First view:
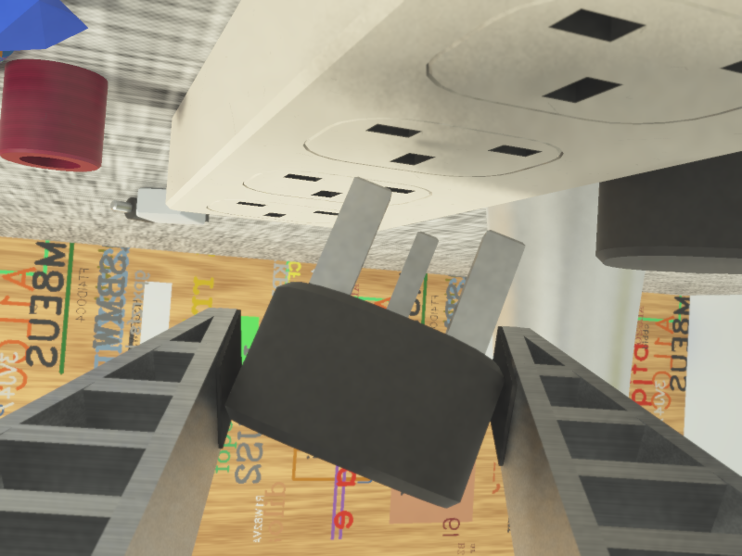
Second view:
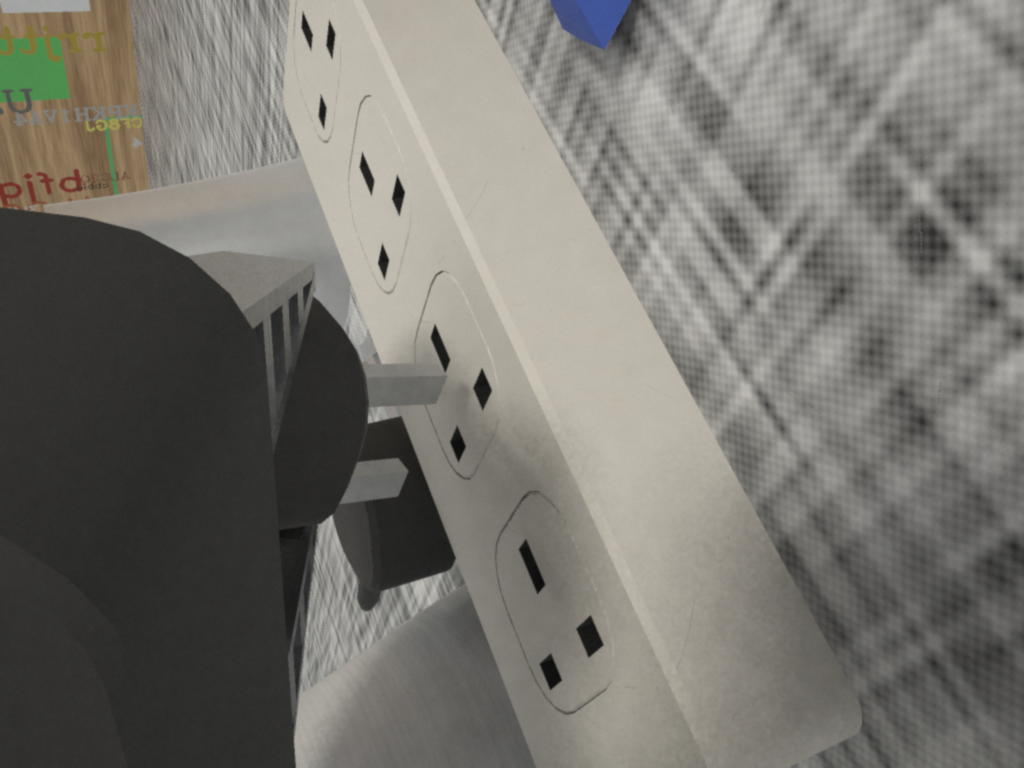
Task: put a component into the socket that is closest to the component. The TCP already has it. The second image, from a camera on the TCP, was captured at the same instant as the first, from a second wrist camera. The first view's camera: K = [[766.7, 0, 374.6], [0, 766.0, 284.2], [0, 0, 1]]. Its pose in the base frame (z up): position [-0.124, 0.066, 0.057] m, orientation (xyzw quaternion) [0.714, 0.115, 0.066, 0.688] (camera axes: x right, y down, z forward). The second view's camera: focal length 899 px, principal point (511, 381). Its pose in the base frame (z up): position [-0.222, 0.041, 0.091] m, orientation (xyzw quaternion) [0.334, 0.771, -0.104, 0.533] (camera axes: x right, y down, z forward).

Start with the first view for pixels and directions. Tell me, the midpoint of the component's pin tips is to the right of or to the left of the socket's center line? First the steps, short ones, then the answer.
Leading end at (431, 228), socket at (430, 151)
Gap along the axis ≈ 13.5 mm
Pushed straight in, it lands at (436, 149)
Its miss has a component of 6.3 px to the right
Scale that way ≈ 5.87 px/mm
Offset = 6.3 / 5.87 = 1.1 mm
So: right
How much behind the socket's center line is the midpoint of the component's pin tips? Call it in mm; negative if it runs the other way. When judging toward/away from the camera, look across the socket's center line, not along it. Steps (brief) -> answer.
The first view: leading end at (431, 228), socket at (430, 151)
The second view: leading end at (393, 402), socket at (452, 378)
Let g be the gap along the axis, d the offset away from the first view's camera, and s the offset to the right in the first view
s ≈ 1.1 mm
In the first view it looks 12.6 mm out along the axis: 0.98 g + 0.22 d = 12.6
In the second view it looks 2.2 mm across the axis (down is positive): -0.59 d + 0.81 s = 2.2
Solving: g = 13.4 mm, d = -2.2 mm
So: -2.2
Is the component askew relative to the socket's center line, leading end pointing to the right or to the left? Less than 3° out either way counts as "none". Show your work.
Leading end at (431, 228)
30 mm back along its center line: (364, 394)
If it were straight, that would be at (420, 407)
The difference has a component of 55.7 px to the left
At about 6.12 px/mm, that's 55.7 / 6.12 = 9.1 mm
Its tail end leans asin(9.1 / 30) = 18° that way, so its leading end points to the right
So: right
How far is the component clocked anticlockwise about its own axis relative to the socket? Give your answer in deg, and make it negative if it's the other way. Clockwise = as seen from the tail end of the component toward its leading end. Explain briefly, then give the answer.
Across its leading end, its midline runs from (353, 197) to (510, 259)
Matched to the socket, that would run from (360, 189) to (498, 264)
So it's rolled about 21° anticlockwise
So: 21
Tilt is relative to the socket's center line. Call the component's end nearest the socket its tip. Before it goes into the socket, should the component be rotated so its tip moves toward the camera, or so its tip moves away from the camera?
It should be rotated so its tip moves toward the camera.
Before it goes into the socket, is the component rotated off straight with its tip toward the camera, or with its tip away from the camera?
It's rotated with its tip away from the camera.
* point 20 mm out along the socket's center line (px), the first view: (423, 267)
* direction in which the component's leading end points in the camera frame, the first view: [0.37, -0.91, 0.20]
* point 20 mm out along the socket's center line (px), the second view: (357, 398)
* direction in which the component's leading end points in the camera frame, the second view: [0.73, -0.02, 0.68]
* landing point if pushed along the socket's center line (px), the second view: (457, 388)
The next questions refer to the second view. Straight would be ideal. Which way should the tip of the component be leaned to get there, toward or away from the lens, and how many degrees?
Toward the lens, 19°
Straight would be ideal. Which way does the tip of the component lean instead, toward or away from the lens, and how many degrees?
Away from the lens, 19°
